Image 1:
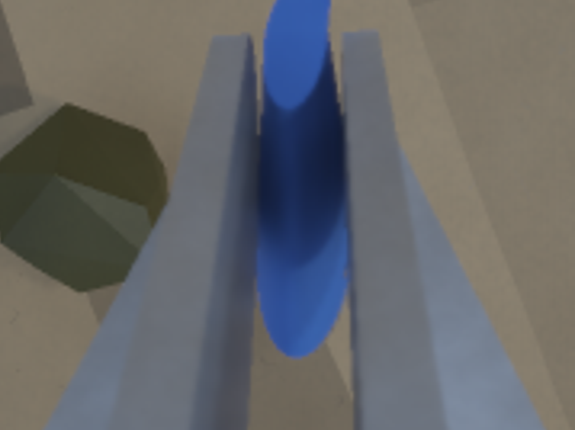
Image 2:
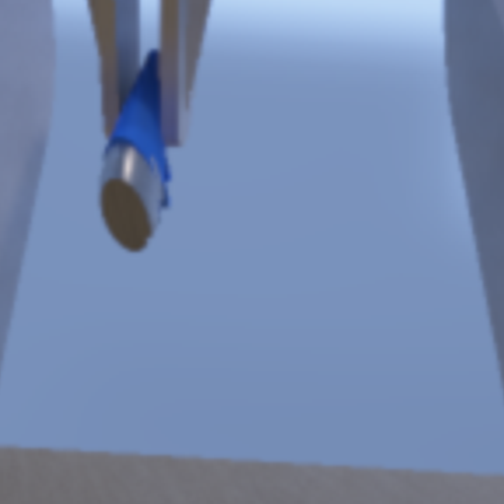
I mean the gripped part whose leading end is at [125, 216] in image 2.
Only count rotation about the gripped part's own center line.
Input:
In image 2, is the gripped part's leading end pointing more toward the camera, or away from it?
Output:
toward

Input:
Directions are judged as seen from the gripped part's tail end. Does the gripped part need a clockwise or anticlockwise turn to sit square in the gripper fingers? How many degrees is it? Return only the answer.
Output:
5° anticlockwise

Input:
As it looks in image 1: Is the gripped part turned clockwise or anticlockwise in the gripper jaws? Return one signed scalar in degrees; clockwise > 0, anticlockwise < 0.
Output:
5
